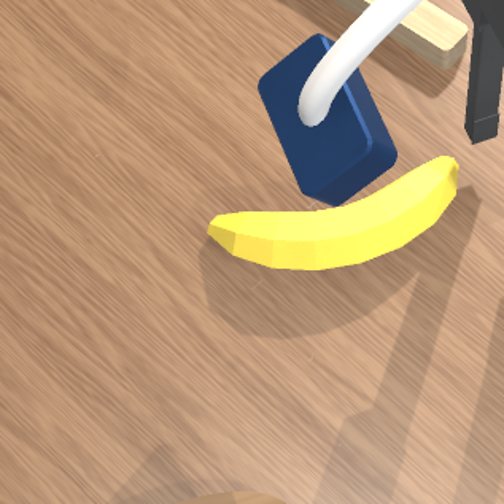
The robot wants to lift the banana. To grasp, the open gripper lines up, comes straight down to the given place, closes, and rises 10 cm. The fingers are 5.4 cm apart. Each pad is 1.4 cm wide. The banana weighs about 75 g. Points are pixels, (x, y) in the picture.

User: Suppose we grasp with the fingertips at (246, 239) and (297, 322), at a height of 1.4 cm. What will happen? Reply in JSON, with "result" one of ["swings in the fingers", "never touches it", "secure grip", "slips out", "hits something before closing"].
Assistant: {"result": "hits something before closing"}
